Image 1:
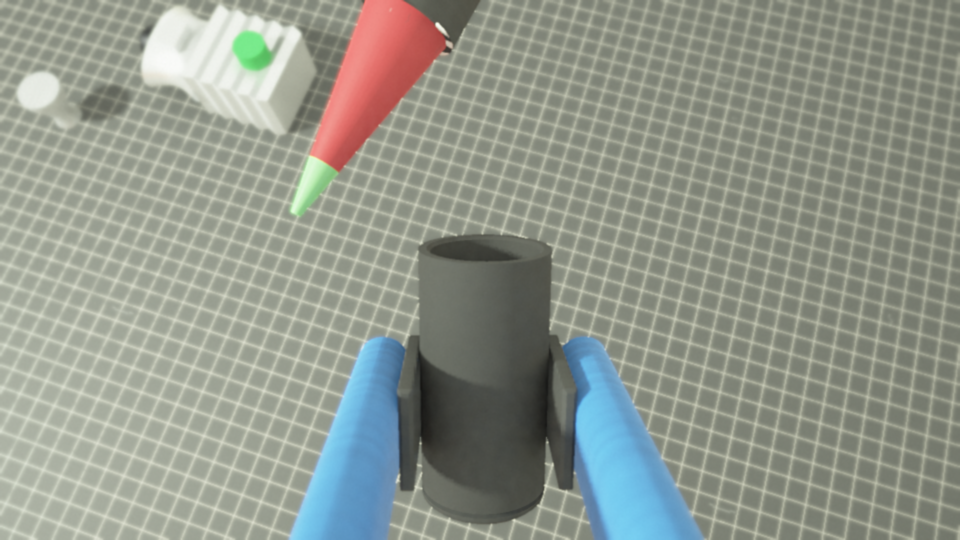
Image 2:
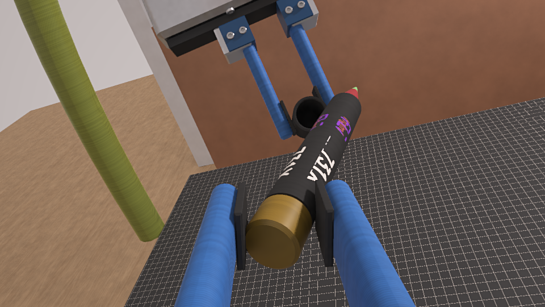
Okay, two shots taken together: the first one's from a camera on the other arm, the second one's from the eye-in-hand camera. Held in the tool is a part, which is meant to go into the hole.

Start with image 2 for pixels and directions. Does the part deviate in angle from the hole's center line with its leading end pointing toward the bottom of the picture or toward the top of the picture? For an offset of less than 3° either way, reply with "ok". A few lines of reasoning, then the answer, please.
Leading end at (355, 88)
50 mm back along its center line: (337, 122)
If it were straight, that would be at (377, 61)
The difference has a component of 56.1 px toward the bottom of the picture
At about 2.35 px/mm, that's 56.1 / 2.35 = 23.9 mm
Its tail end leans asin(23.9 / 50) = 29° that way, so its leading end points toward the top of the picture
Final answer: up
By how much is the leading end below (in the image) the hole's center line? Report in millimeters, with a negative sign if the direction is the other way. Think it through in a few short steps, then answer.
Leading end at (355, 88), hole at (310, 113)
Gap along the axis ≈ 5.3 mm
Pushed straight in, it lands at (353, 90)
Its miss has a component of 23.1 px toward the top of the picture
Scale that way ≈ 1.81 px/mm
Offset = 23.1 / 1.81 = 12.8 mm
Final answer: -12.8
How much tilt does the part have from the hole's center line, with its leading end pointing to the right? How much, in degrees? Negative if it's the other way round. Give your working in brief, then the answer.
Leading end at (355, 88)
50 mm back along its center line: (337, 122)
If it were straight, that would be at (377, 61)
The difference has a component of 37.3 px to the left
At about 2.39 px/mm, that's 37.3 / 2.39 = 15.6 mm
Its tail end leans asin(15.6 / 50) = 18° that way, so its leading end points to the right
Final answer: +18
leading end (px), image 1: (295, 214)
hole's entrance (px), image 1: (485, 247)
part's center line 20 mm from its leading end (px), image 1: (365, 93)
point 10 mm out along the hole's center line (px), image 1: (485, 179)
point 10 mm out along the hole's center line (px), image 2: (312, 110)
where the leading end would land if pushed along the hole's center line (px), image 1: (297, 251)
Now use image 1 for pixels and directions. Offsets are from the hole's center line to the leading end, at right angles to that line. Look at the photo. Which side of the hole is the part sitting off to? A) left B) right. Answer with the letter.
A
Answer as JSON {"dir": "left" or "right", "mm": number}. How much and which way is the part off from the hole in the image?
{"dir": "left", "mm": 26.9}
